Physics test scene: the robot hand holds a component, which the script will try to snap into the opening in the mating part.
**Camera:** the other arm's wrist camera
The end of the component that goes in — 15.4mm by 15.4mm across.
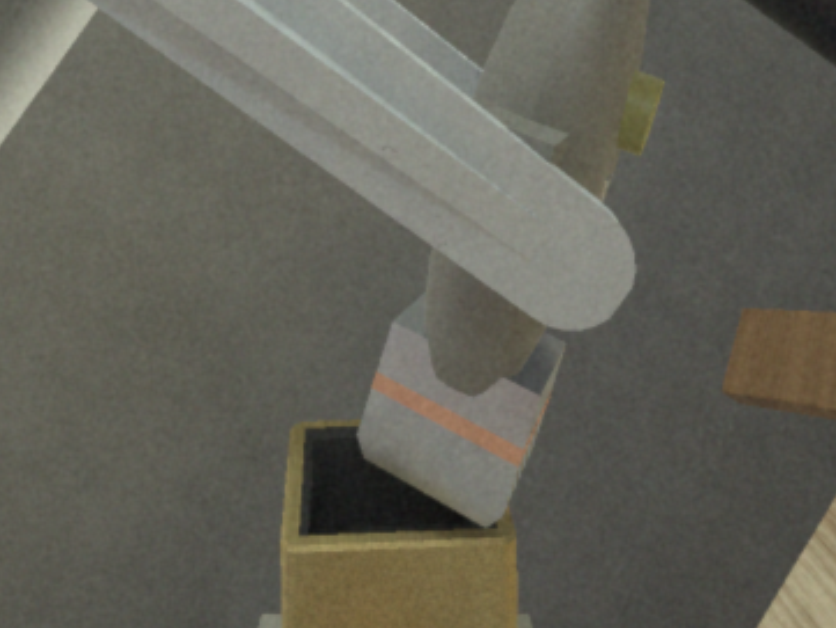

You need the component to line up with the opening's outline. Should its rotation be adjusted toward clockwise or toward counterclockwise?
It should be adjusted toward counterclockwise.
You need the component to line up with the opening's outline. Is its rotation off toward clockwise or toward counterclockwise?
It's off toward clockwise.
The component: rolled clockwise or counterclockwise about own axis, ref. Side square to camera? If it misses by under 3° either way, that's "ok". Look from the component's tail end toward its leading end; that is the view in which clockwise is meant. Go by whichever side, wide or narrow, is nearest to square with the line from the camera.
Clockwise
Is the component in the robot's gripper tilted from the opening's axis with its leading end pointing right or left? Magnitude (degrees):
Left, 19°
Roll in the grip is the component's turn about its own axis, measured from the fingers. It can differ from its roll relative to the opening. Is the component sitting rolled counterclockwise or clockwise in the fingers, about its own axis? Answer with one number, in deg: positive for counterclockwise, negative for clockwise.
-20
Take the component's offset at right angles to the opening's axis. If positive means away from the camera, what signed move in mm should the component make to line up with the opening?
+3 mm
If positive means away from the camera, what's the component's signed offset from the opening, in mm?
-3 mm
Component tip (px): [442, 462]
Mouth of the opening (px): [392, 473]
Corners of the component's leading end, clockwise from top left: [405, 407], [514, 466], [486, 527], [364, 457]
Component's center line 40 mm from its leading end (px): [558, 94]
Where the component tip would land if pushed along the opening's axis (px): [442, 489]
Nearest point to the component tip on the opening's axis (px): [392, 446]
